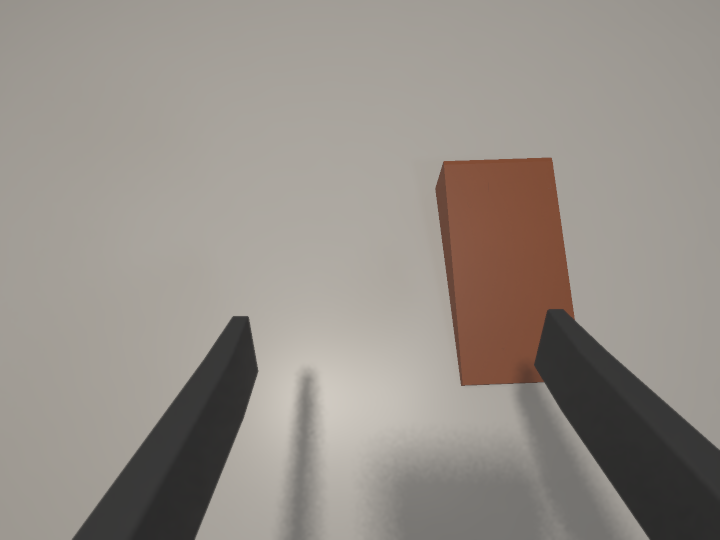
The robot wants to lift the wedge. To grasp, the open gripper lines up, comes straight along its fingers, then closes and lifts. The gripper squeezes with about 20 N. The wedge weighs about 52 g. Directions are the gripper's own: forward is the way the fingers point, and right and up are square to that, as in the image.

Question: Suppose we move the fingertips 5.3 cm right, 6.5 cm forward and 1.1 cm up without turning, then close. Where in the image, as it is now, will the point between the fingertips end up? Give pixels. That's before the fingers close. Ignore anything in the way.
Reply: (514, 214)

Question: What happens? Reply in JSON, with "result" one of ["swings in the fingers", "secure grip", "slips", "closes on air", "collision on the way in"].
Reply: {"result": "closes on air"}

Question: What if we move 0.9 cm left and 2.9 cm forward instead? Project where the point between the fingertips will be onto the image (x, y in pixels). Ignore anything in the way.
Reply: (362, 287)

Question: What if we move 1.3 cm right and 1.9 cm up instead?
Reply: (453, 279)

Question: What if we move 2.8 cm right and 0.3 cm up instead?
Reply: (503, 331)

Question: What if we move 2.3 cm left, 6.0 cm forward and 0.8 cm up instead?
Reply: (323, 230)
